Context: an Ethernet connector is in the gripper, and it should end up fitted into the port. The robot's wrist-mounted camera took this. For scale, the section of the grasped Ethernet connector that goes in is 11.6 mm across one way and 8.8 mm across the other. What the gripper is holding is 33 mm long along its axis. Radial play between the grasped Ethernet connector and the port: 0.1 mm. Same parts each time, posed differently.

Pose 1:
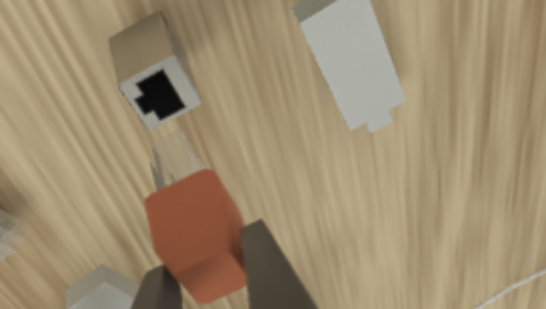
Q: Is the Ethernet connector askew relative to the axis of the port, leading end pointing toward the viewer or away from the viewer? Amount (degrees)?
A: 0 deg

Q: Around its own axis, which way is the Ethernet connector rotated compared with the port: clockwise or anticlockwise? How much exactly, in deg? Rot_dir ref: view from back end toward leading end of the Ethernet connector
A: 0 deg

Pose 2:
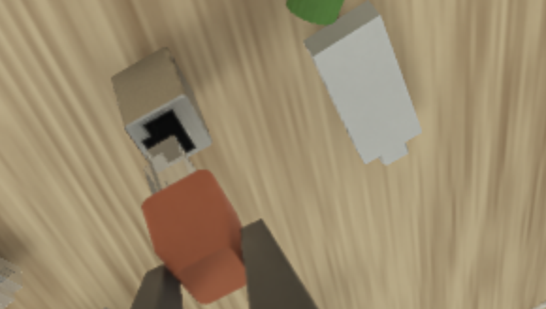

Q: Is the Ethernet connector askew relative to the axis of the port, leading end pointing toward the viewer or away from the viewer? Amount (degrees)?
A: 1 deg away

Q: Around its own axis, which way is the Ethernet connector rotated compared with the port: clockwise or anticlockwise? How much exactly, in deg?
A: 0 deg

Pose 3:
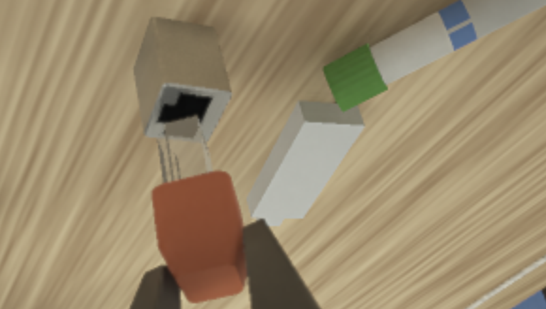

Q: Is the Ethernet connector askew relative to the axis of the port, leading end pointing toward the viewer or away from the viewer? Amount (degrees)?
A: 0 deg

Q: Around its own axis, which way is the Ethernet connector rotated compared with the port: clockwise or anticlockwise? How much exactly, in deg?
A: 32 deg anticlockwise

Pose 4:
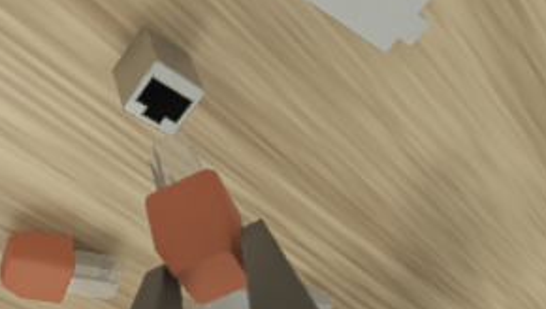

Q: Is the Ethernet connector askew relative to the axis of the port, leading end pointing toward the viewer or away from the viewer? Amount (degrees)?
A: 6 deg toward

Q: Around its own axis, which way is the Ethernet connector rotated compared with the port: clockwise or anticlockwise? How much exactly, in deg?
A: 28 deg clockwise

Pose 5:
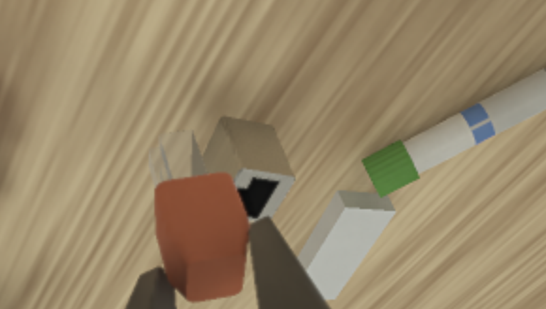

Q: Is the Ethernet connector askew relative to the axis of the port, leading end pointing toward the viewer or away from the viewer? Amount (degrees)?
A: 1 deg toward

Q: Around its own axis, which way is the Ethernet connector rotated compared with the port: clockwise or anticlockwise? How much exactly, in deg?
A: 20 deg anticlockwise

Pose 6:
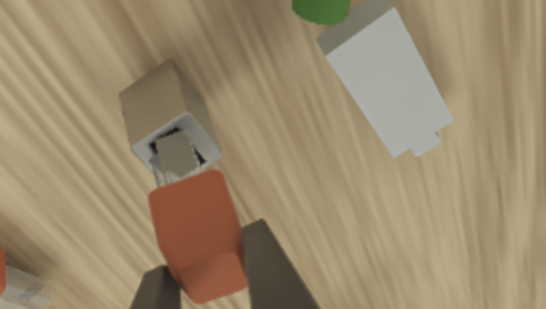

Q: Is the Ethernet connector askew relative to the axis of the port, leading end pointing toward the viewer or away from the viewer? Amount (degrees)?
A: 0 deg

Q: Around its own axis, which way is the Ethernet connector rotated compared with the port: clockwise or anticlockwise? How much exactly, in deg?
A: 16 deg clockwise

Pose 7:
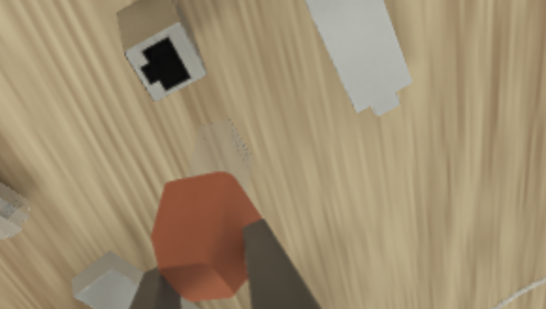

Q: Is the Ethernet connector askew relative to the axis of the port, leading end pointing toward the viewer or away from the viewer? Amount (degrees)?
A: 6 deg toward

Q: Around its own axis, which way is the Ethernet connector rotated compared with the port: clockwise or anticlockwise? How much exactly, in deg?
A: 3 deg anticlockwise

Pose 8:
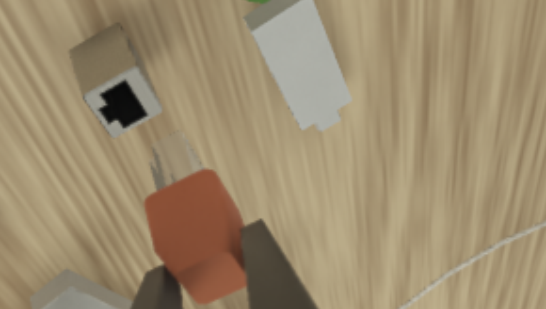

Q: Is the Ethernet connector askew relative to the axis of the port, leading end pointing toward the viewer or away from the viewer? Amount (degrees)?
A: 2 deg away

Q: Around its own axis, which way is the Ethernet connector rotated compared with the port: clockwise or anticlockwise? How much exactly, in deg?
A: 2 deg anticlockwise
